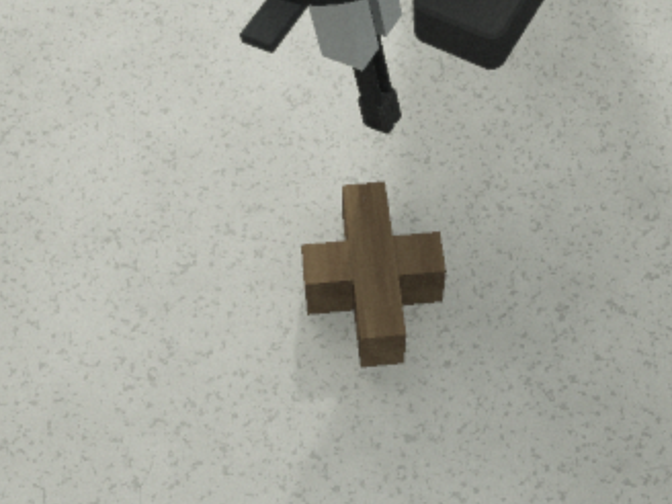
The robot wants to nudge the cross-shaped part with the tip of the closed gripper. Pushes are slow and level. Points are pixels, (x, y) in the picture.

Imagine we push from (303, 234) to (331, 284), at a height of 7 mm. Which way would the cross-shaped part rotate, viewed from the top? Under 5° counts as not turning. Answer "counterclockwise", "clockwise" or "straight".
counterclockwise
